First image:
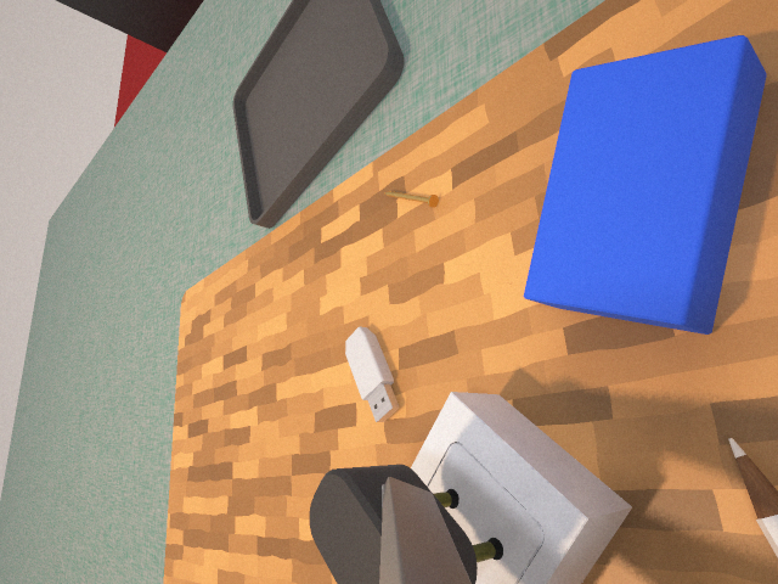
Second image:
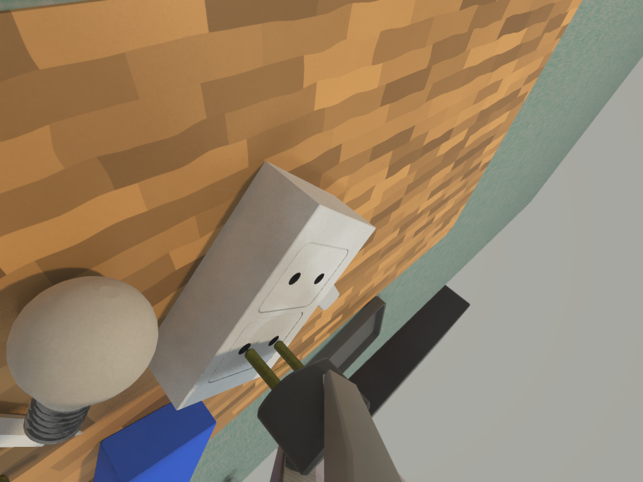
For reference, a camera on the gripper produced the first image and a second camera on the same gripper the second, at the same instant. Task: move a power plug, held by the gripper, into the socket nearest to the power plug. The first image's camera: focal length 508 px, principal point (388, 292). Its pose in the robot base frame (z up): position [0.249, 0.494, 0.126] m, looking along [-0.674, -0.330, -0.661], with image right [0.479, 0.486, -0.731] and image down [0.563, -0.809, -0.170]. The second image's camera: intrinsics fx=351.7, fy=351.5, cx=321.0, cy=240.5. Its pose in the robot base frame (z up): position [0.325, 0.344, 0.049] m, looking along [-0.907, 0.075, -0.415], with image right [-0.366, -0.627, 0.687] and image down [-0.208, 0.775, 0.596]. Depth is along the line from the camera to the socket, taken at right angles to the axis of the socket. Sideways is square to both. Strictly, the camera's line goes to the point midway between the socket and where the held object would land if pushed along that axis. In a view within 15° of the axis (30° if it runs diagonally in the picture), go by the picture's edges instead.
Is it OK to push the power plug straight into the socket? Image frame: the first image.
Yes. It's lined up and straight, so slide it straight in.
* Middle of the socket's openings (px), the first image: (472, 522)
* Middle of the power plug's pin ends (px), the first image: (467, 523)
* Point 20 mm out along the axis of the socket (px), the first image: (425, 532)
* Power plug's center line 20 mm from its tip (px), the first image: (419, 533)
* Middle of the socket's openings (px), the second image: (260, 344)
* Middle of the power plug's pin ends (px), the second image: (263, 347)
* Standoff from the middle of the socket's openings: 2 mm
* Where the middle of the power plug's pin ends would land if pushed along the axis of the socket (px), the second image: (260, 344)
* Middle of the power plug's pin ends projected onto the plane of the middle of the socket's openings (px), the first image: (471, 522)
